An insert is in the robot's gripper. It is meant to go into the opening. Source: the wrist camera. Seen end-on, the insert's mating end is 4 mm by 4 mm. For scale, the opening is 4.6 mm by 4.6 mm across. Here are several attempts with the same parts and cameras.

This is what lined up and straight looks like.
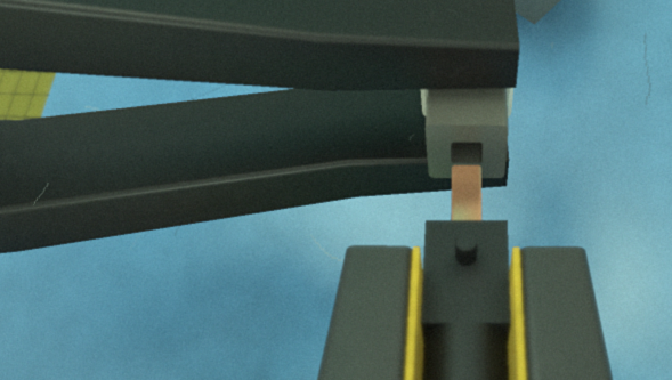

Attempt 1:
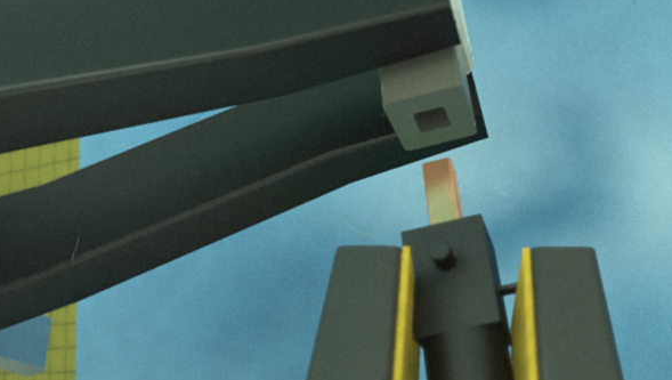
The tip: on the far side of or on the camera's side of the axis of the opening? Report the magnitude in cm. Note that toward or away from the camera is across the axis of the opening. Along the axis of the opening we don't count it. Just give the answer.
camera's side, 0.03 cm
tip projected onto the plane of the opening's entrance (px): (431, 118)
